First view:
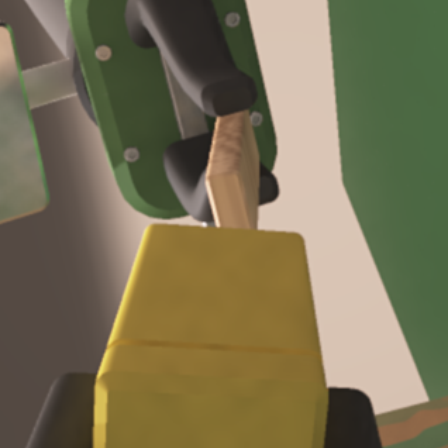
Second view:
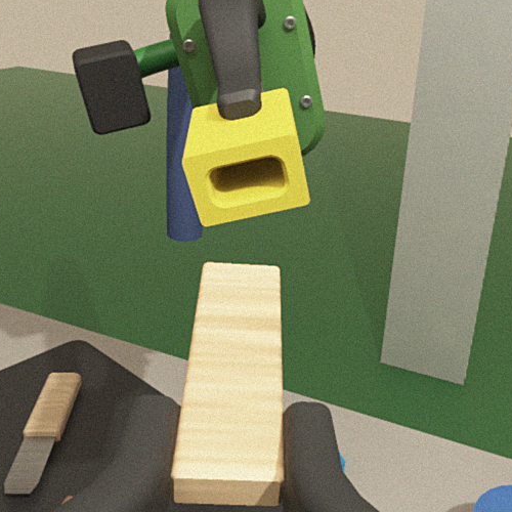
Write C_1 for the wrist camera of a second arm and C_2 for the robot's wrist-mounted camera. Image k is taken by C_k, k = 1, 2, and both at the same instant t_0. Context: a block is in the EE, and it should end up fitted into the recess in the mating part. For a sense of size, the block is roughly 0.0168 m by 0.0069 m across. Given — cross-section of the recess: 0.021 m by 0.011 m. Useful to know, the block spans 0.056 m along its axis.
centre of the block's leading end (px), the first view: (231, 214)
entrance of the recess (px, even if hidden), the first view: (218, 333)
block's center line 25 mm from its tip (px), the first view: (235, 172)
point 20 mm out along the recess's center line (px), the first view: (222, 277)
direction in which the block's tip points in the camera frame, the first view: [0.02, 0.30, -0.95]
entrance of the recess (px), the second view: (247, 181)
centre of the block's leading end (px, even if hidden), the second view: (241, 275)
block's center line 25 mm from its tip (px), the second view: (236, 350)
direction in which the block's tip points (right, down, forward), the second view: [-0.03, -0.50, 0.86]
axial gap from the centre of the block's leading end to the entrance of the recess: 46 mm
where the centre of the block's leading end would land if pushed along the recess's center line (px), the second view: (241, 185)
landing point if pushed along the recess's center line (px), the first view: (224, 322)
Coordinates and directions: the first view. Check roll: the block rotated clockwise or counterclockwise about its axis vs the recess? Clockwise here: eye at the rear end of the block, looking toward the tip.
clockwise
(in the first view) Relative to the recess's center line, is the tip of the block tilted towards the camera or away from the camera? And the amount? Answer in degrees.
2° away
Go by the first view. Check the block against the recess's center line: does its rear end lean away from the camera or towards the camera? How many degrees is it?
2° towards
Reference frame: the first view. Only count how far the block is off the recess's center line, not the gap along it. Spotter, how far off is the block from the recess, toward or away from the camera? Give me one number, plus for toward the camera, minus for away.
+2 mm
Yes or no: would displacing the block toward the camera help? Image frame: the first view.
No
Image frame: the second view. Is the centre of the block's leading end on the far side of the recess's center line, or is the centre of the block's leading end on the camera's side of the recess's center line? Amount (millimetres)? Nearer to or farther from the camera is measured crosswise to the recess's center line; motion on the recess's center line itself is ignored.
1 mm to the far side
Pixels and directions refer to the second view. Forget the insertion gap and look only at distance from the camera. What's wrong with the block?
Too far from the camera.
